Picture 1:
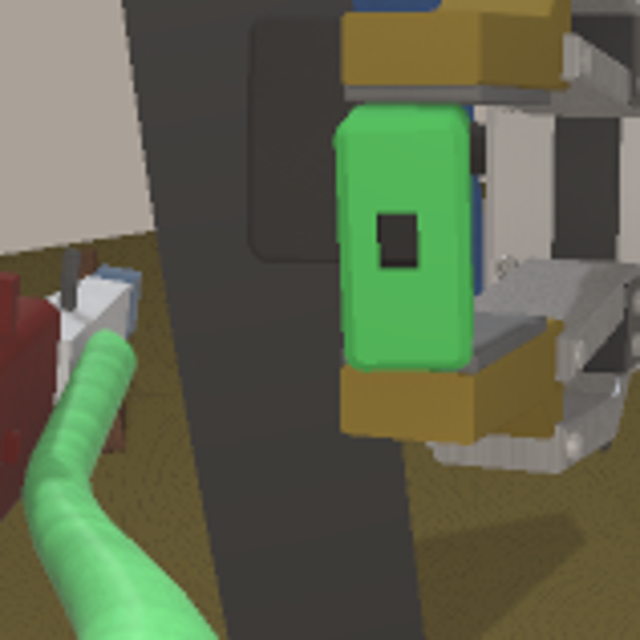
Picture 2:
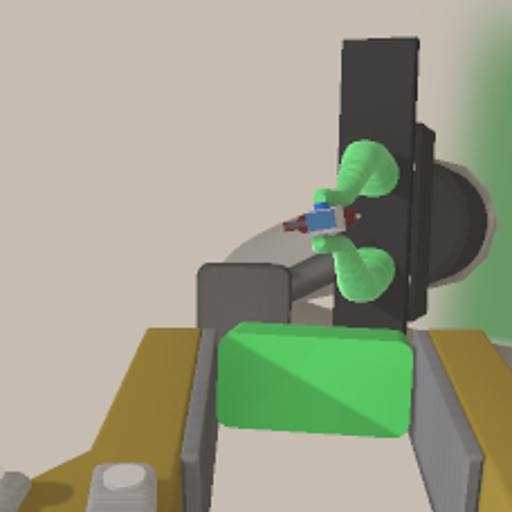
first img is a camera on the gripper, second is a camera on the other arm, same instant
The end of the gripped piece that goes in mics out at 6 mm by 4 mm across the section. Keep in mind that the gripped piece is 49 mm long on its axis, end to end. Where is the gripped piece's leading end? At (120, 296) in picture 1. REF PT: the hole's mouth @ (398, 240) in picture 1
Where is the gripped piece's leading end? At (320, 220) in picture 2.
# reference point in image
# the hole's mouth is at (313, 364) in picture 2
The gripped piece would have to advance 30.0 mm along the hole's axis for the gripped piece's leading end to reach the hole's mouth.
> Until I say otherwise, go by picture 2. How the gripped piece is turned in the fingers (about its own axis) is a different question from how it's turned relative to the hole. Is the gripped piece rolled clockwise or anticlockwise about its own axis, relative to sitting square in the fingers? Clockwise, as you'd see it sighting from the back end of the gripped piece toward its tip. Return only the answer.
clockwise
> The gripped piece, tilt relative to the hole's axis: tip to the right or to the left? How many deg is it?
0°
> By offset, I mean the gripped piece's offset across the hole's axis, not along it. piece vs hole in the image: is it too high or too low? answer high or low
high
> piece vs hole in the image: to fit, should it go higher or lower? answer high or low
low
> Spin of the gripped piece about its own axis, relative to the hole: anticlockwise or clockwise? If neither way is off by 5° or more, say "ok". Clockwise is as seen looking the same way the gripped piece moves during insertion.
clockwise
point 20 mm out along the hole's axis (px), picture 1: (384, 281)
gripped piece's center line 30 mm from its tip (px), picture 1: (24, 390)
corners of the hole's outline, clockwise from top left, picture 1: (376, 213), (417, 212), (419, 268), (378, 269)
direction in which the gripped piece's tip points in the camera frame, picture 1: [0.03, -0.24, 0.97]
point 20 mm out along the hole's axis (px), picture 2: (319, 347)
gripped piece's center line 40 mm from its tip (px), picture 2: (328, 220)
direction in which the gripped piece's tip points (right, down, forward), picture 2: [-0.10, 0.10, -0.99]
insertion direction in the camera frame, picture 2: [-0.10, 0.10, -0.99]
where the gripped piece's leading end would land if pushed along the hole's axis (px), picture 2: (311, 220)
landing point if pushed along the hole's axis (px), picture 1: (184, 234)
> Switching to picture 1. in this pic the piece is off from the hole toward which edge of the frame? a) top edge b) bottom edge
a
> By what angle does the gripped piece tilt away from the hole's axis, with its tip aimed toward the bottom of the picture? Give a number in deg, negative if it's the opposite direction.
0
